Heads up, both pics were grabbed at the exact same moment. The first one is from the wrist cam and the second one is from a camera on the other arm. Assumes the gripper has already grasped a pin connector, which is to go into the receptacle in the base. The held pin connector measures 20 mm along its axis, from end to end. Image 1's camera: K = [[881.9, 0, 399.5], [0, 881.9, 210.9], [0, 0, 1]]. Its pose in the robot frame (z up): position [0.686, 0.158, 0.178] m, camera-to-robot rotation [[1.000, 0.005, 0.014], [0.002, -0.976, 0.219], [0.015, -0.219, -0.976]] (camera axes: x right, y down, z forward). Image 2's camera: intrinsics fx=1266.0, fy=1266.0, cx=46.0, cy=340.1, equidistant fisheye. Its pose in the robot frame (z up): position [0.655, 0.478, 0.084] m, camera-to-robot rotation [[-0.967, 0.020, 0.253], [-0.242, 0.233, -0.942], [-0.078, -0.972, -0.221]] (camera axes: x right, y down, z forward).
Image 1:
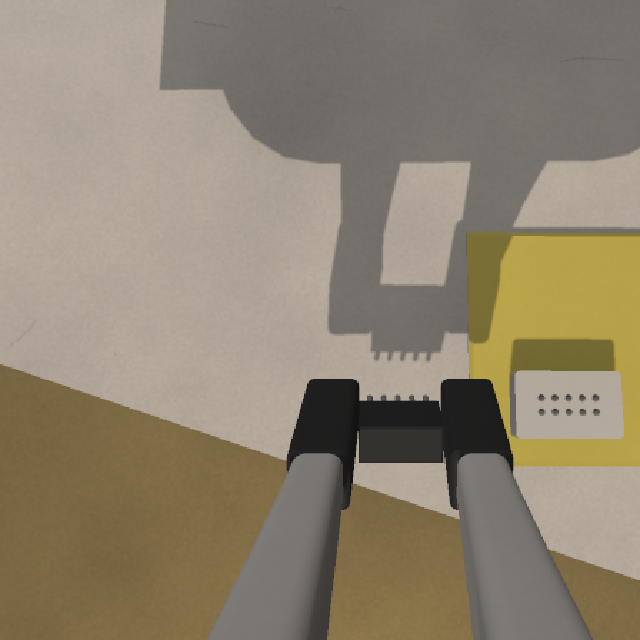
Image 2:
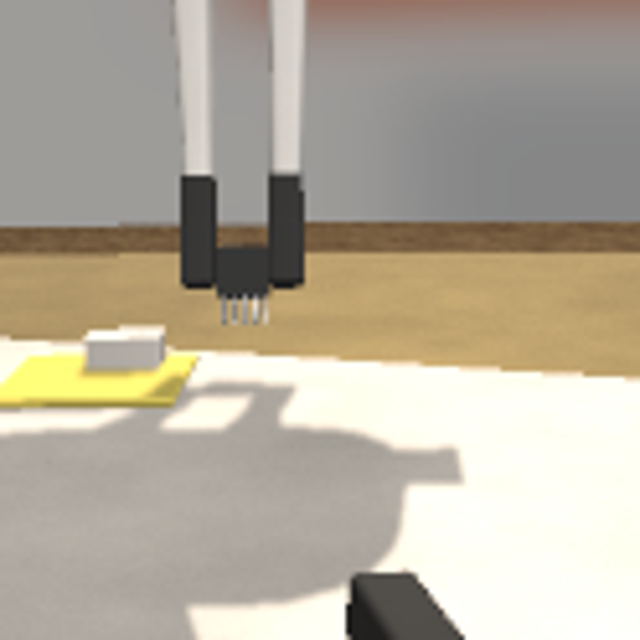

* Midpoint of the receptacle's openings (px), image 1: (569, 404)
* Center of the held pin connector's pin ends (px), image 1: (397, 404)
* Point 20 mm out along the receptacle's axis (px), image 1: (593, 404)
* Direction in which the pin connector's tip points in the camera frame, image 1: [-0.03, -0.11, 0.99]
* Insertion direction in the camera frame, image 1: [-0.01, 0.22, 0.98]
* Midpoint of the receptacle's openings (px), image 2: (124, 334)
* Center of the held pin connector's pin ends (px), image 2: (245, 323)
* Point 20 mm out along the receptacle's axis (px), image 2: (119, 259)
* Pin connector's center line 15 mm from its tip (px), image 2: (243, 266)
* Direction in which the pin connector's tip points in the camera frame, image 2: [0.01, 0.99, -0.11]
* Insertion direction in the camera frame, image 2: [0.08, 0.97, 0.22]
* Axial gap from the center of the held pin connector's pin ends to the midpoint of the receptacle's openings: 2 mm
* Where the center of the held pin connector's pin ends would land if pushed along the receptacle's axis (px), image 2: (245, 331)
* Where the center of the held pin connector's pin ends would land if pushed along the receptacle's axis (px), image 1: (397, 404)
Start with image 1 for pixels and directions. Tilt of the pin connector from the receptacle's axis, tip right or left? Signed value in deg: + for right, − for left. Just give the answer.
-1
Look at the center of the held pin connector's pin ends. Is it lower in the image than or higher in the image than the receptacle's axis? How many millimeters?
0 mm
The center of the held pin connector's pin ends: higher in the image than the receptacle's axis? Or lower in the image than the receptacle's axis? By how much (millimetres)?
0 mm
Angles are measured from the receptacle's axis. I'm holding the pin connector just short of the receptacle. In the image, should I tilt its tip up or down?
Down
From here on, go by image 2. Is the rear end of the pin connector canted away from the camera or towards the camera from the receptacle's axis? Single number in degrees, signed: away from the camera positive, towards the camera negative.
19
